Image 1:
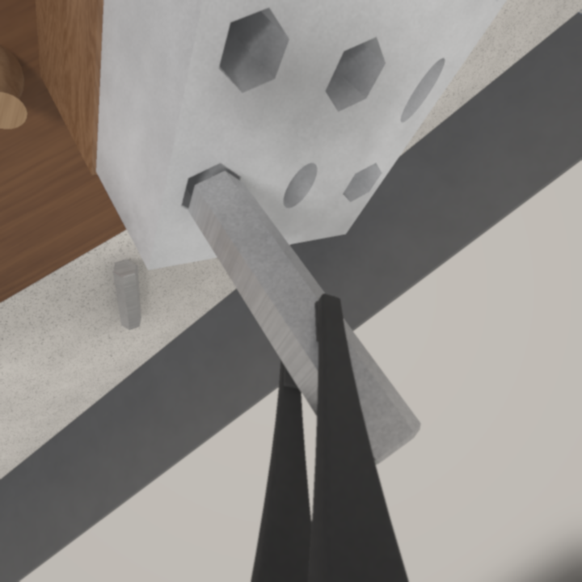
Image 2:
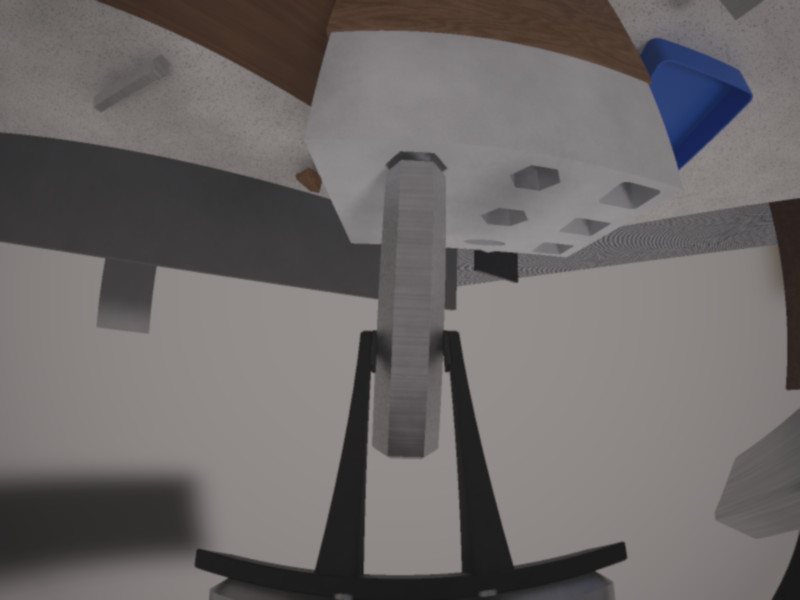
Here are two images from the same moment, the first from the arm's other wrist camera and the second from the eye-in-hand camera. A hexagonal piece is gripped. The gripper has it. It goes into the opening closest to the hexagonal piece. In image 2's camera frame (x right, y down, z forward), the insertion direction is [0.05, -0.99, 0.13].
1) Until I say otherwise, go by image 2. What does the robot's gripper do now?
It's lined up and straight, so guide it straight in.
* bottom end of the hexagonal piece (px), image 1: (215, 194)
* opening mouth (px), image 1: (211, 191)
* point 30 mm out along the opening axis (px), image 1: (247, 243)
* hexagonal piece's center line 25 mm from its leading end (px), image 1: (244, 238)
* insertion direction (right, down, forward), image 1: [-0.54, -0.76, 0.37]
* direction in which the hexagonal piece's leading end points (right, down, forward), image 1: [-0.53, -0.76, 0.37]
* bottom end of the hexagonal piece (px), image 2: (416, 171)
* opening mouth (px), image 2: (416, 166)
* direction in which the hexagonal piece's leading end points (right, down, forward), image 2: [0.04, -0.99, 0.14]
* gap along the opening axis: 2.3 mm
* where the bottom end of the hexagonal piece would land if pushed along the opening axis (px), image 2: (416, 167)
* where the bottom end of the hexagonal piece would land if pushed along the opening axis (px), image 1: (212, 191)
